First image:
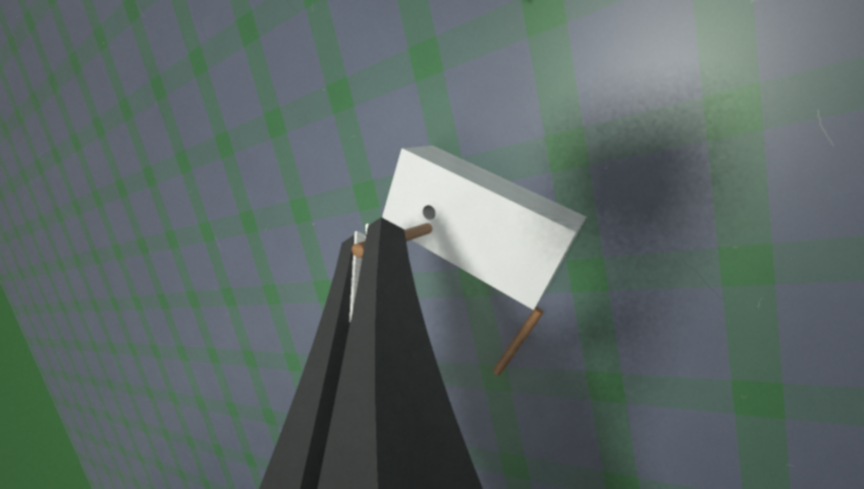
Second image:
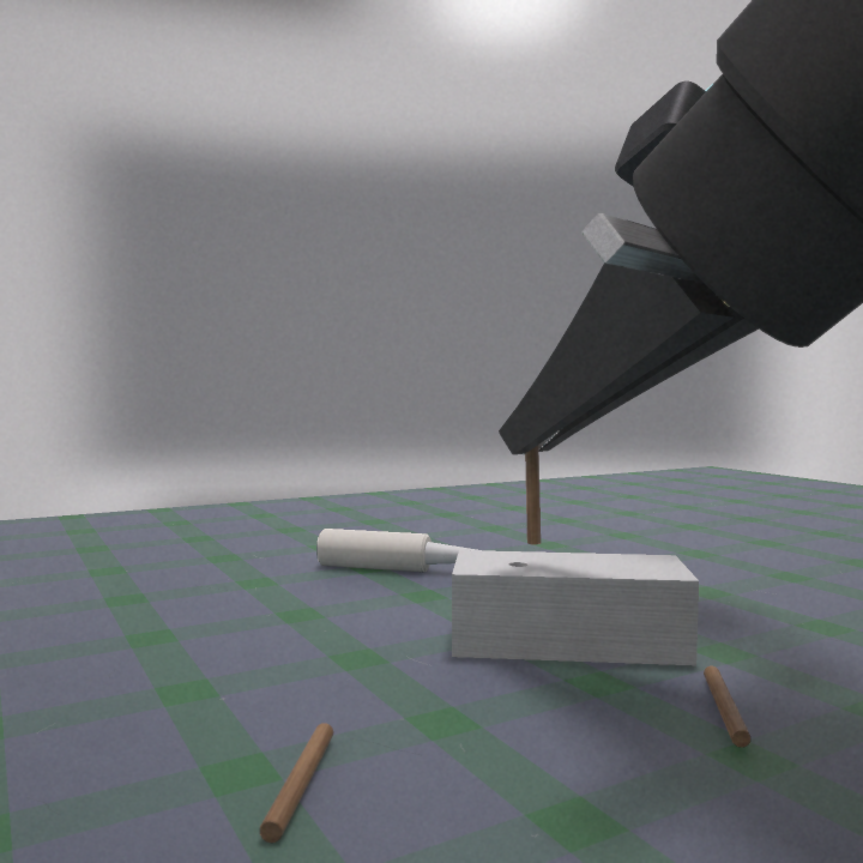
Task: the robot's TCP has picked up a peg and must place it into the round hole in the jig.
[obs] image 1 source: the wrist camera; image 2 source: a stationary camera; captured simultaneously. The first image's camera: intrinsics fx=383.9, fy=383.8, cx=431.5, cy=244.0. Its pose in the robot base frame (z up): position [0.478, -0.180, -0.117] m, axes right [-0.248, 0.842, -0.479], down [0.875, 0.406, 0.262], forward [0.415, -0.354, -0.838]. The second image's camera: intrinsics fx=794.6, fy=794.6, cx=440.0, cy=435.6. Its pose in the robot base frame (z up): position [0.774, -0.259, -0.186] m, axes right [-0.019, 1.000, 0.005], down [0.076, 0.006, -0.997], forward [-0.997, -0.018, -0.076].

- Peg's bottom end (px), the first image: (427, 228)
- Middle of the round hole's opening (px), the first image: (429, 212)
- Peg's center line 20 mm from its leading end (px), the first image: (397, 237)
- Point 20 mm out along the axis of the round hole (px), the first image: (401, 223)
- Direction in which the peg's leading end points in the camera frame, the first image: [0.49, -0.19, 0.85]
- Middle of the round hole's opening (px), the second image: (518, 564)
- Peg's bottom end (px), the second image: (534, 543)
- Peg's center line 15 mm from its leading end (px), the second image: (533, 494)
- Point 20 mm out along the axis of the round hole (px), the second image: (518, 500)
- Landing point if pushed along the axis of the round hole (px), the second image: (533, 567)
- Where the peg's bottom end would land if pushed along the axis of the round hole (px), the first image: (436, 224)

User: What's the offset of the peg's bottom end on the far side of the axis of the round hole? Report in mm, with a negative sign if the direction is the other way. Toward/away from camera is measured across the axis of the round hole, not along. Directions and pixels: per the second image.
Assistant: -2.7

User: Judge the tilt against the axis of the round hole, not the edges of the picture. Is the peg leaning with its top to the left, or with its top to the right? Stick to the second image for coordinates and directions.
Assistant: Top to the left

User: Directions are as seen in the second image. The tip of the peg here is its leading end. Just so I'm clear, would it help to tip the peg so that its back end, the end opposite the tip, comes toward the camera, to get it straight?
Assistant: Yes

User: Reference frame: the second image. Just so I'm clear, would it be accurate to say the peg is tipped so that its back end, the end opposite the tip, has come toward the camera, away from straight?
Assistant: No

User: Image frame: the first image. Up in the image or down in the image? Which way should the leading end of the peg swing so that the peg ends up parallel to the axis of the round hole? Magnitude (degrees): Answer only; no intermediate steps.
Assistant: 3.8° up

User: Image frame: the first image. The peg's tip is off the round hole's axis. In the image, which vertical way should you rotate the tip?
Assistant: Up

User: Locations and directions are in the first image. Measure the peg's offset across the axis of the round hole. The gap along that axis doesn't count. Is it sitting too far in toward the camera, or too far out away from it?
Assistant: Too far in toward the camera

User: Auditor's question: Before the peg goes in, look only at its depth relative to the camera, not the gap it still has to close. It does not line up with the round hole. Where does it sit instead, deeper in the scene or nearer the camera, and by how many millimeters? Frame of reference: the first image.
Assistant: Nearer the camera, 1.2 mm
